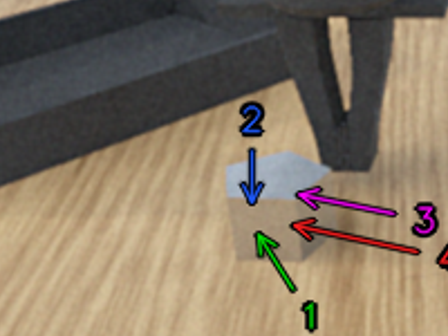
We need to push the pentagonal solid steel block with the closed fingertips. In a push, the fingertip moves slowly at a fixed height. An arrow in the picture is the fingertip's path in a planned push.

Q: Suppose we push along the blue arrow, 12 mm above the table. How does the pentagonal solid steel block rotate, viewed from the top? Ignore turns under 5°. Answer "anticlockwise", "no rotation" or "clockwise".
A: anticlockwise

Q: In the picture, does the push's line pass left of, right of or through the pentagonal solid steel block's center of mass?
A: Left of it

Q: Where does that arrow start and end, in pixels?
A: From (252, 150) to (251, 202)
